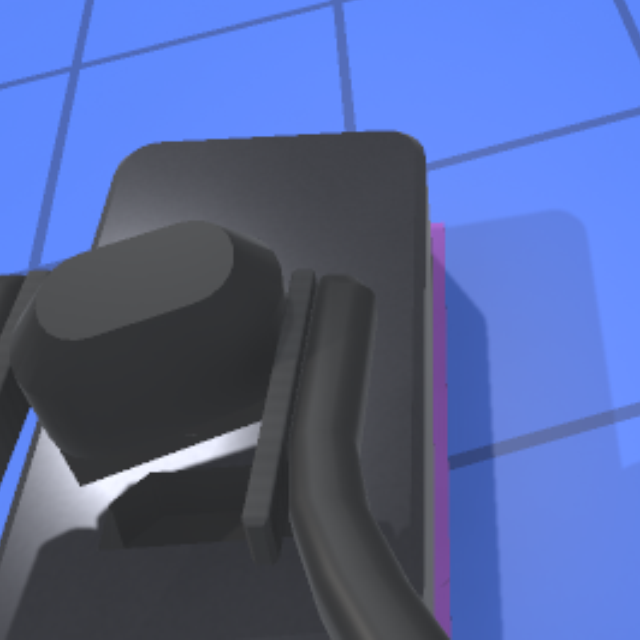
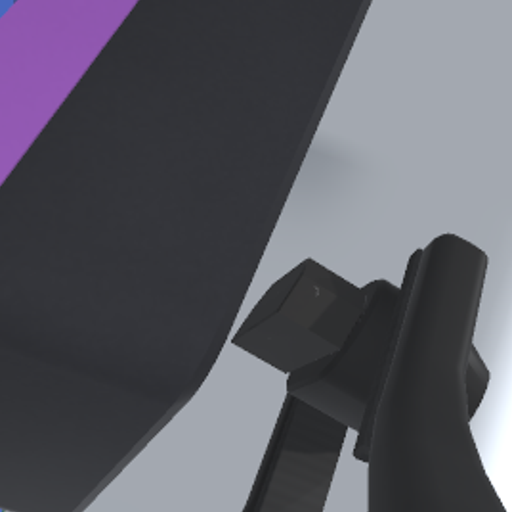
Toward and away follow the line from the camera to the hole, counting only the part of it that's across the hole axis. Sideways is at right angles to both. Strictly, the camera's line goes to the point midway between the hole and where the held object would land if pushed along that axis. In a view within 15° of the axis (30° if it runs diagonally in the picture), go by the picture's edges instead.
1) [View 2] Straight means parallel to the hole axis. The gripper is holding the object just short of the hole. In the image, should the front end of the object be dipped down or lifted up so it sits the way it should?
down

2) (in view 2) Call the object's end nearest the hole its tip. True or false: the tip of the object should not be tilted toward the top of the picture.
True

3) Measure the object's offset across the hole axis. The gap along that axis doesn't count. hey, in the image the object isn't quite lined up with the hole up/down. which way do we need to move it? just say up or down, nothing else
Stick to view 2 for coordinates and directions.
down

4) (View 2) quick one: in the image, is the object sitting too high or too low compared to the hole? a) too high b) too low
a

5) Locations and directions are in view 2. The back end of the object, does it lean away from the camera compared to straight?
No

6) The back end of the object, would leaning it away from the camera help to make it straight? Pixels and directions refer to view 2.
Yes

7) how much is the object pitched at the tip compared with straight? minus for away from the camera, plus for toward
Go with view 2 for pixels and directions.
-4°
